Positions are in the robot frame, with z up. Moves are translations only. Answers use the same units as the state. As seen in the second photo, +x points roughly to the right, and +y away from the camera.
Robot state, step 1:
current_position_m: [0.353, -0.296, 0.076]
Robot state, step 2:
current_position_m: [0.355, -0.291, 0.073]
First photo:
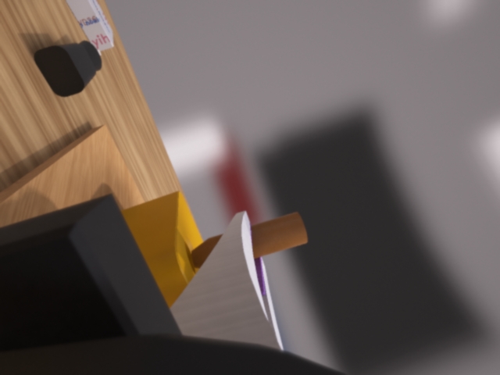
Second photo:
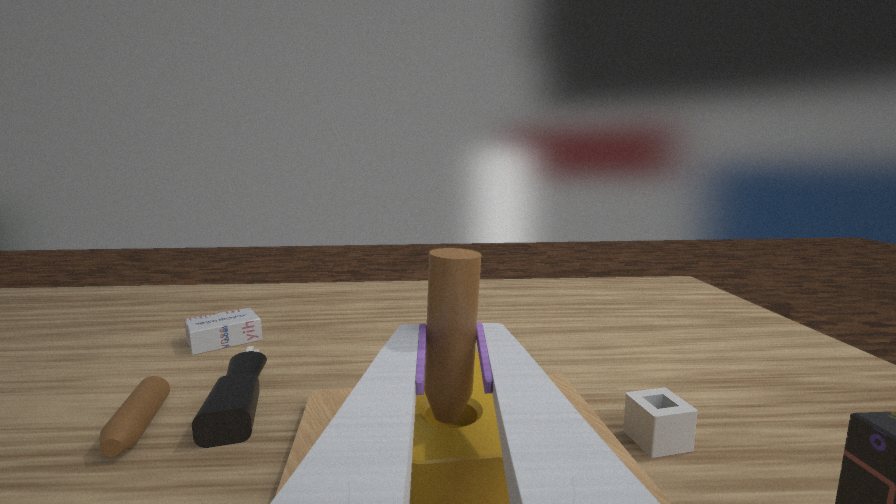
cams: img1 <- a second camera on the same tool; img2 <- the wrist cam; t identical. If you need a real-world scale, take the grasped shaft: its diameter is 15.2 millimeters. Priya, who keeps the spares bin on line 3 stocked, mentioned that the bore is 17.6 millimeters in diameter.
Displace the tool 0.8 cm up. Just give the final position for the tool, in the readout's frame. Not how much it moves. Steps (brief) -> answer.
Now at [0.355, -0.291, 0.073]
Move by [0.000, 0.000, 0.008]
x: 0.355 + 0.000 = 0.355
y: -0.291 + 0.000 = -0.291
z: 0.073 + 0.008 = 0.081
Answer: [0.355, -0.291, 0.081]

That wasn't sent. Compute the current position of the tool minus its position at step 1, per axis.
[0.002, 0.005, -0.003]

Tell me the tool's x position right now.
0.355

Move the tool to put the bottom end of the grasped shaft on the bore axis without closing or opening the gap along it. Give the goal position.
[0.357, -0.285, 0.073]
